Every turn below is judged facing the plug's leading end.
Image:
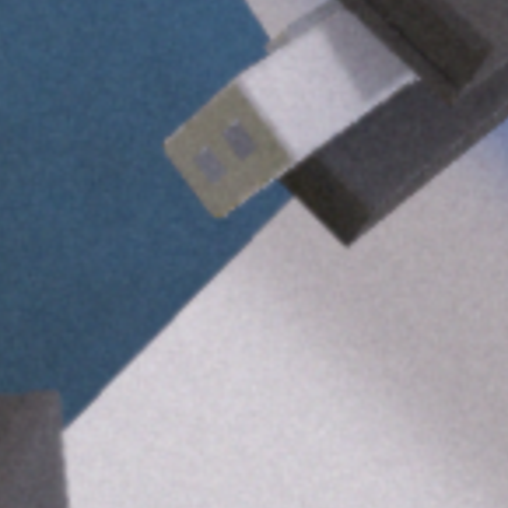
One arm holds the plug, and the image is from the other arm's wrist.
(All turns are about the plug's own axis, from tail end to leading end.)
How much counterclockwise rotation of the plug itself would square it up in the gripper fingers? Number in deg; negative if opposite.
+14

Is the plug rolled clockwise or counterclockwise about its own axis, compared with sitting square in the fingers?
clockwise

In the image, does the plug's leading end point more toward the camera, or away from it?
toward
